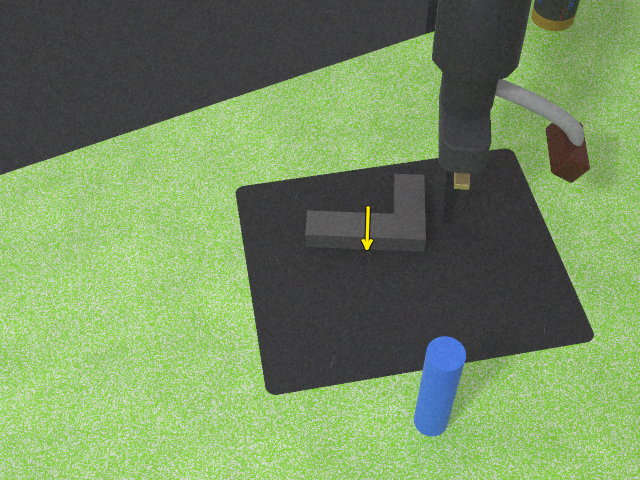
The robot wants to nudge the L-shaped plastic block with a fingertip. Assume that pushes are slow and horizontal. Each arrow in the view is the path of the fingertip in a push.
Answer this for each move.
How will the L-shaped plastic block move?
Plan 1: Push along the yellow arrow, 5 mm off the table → It slides, and turns counterclockwise by about 20° (seen from above).
